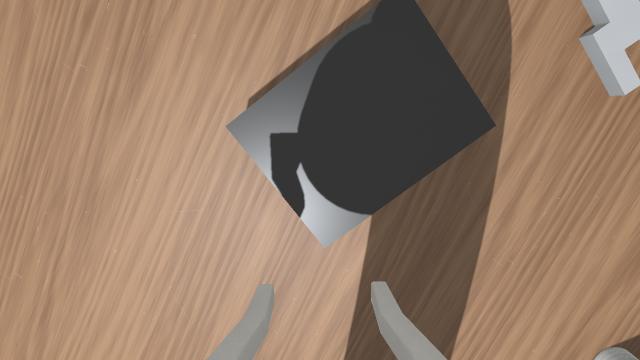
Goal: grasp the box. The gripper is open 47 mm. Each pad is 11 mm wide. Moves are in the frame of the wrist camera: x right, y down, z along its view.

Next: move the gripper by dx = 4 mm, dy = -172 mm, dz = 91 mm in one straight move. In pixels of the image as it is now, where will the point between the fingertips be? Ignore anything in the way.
(327, 24)

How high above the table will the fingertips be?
-6 mm

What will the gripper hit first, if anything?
The box
